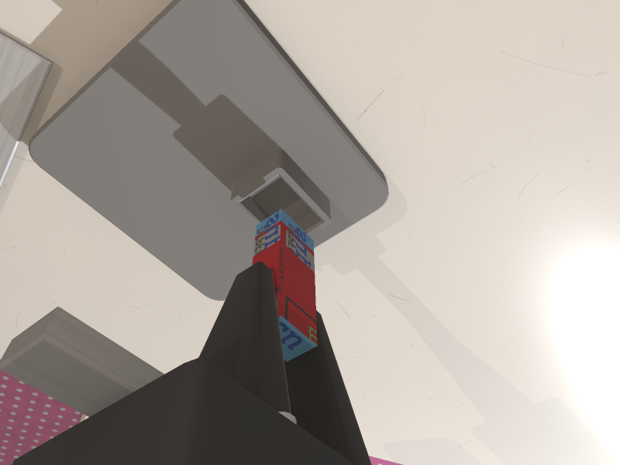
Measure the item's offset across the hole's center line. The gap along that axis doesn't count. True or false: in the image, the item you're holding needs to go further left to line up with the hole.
True
